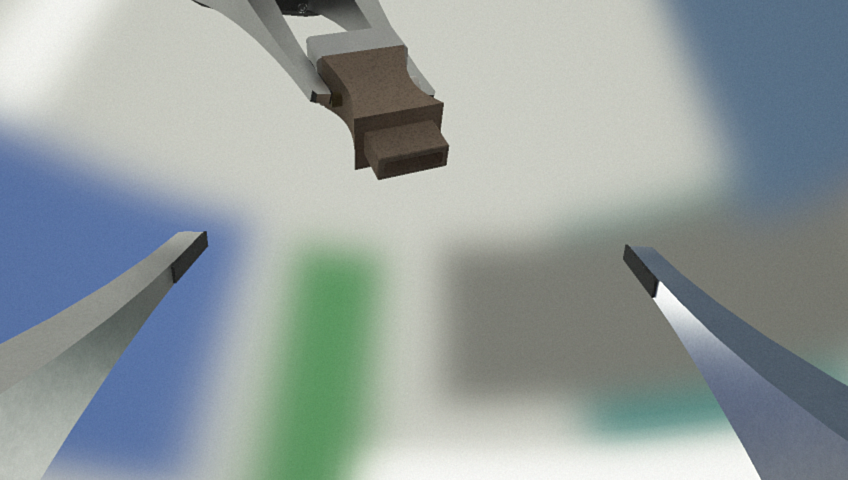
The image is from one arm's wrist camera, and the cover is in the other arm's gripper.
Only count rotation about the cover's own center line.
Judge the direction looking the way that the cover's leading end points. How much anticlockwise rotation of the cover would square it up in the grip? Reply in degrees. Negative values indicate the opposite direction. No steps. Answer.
+14.0
